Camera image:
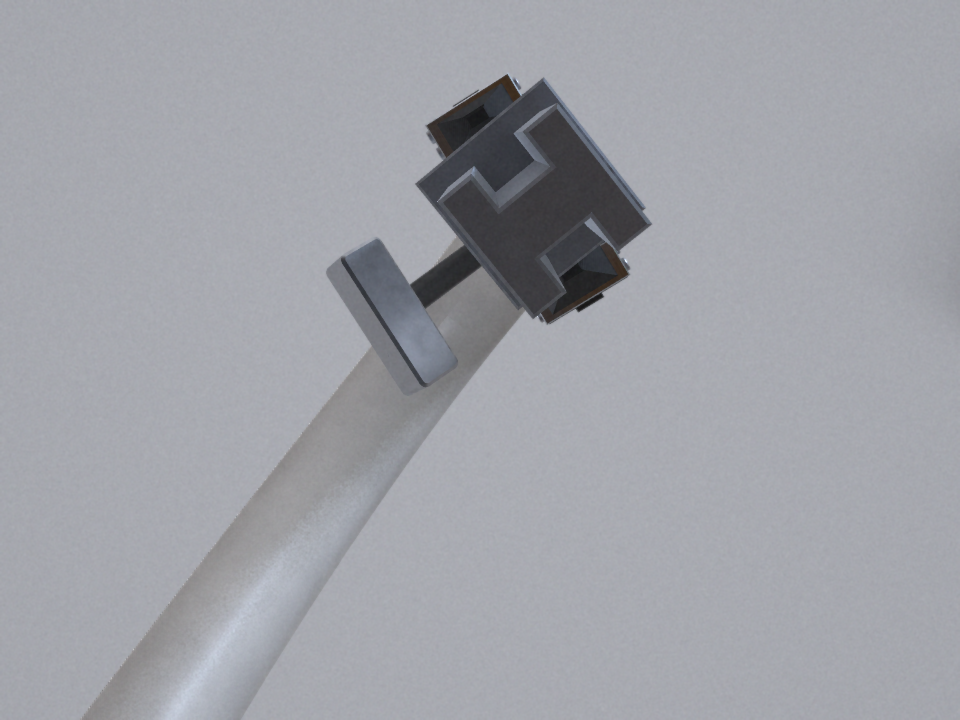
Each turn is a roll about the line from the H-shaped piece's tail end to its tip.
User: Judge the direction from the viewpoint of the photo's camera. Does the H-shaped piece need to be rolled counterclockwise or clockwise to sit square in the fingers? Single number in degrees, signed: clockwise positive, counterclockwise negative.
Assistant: +7
